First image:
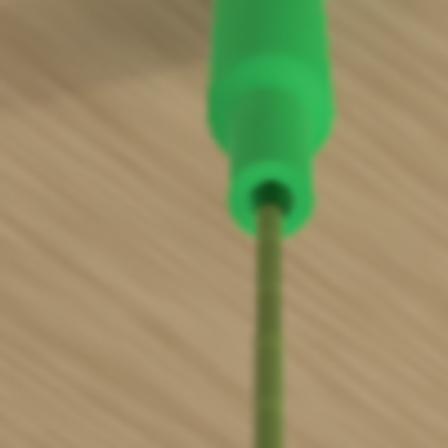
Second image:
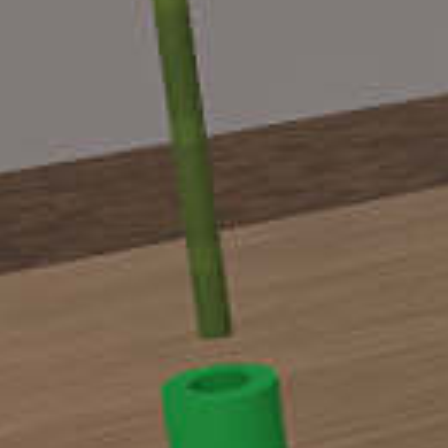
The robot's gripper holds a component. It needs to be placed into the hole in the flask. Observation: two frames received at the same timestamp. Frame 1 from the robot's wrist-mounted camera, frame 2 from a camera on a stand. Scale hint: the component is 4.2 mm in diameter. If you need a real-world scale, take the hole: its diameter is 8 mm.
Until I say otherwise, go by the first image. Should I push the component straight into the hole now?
Yes. It's lined up and straight, so guide it straight in.
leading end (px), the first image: (268, 216)
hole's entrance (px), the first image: (270, 201)
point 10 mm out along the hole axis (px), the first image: (271, 228)
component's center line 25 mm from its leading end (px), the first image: (268, 292)
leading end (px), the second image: (215, 334)
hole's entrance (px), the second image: (219, 382)
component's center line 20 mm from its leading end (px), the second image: (194, 178)
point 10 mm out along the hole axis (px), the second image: (208, 306)
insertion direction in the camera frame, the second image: [0.08, 0.94, 0.34]
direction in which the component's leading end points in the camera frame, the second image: [0.08, 0.94, 0.34]
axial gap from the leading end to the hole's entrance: 6.2 mm
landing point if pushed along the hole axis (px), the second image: (222, 381)
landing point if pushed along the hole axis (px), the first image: (268, 200)
